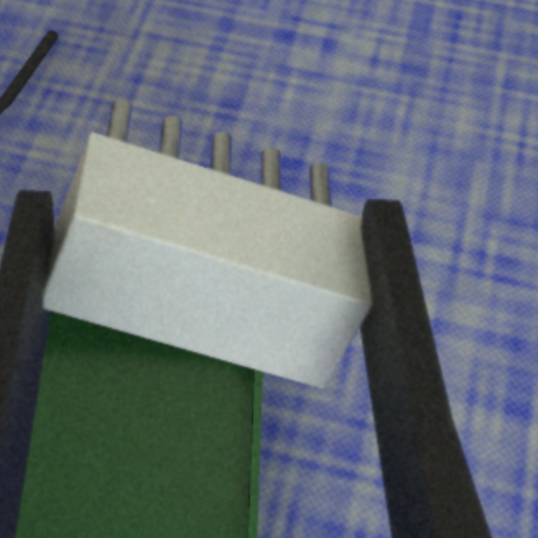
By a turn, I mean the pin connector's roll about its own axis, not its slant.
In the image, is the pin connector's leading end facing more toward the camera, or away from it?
Away

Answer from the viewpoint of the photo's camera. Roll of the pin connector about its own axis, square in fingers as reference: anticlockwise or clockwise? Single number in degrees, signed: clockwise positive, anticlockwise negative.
18

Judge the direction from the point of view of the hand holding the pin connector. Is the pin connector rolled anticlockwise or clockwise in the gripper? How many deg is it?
18° clockwise

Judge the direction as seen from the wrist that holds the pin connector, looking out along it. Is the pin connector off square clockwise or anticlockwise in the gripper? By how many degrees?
18° clockwise
